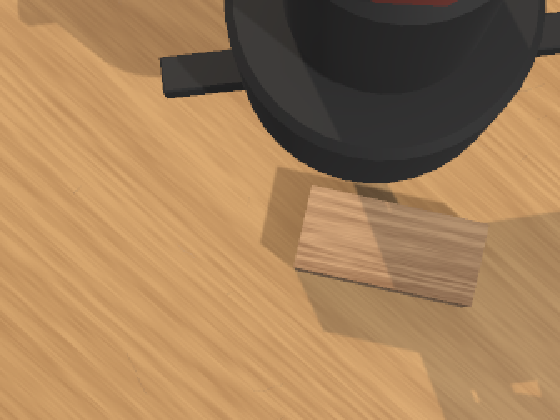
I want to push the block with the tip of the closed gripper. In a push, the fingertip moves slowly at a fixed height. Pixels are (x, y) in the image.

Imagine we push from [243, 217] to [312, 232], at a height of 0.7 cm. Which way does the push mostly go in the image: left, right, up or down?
right

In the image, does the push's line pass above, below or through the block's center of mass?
Through it

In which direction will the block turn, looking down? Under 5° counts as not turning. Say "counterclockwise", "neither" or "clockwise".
neither
